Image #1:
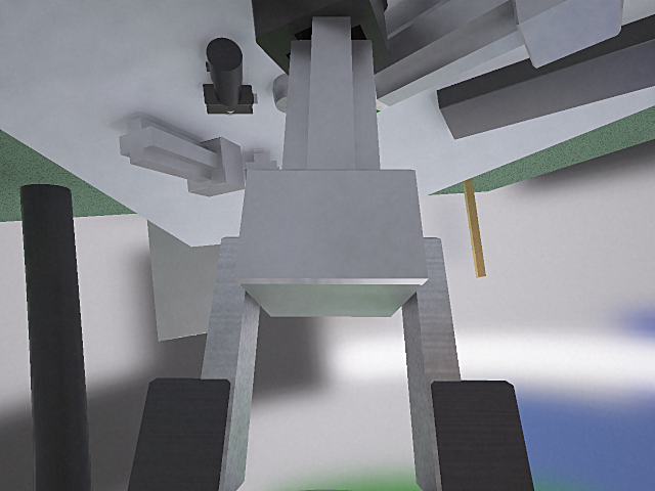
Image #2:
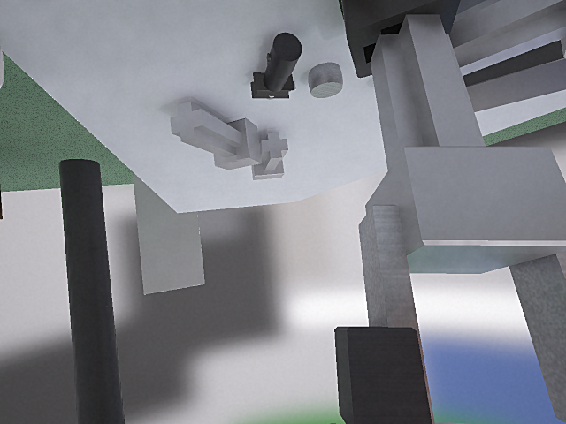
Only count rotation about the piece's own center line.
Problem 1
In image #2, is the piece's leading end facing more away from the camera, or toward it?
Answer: away
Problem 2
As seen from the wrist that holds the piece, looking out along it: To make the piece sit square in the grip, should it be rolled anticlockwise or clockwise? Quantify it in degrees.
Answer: 0°
